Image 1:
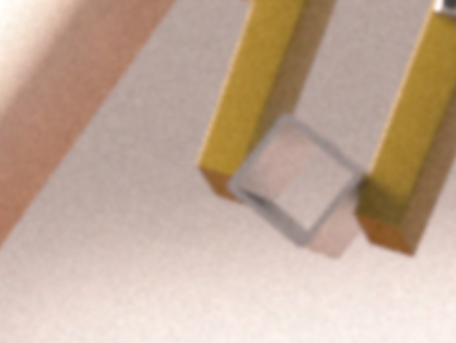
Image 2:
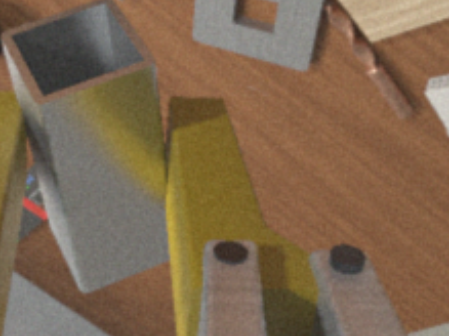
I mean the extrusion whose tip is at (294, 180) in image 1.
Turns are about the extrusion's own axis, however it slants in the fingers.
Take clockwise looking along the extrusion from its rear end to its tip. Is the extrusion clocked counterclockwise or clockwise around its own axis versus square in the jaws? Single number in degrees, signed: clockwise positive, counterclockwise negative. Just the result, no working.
-22
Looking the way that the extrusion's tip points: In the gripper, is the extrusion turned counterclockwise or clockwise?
Counterclockwise
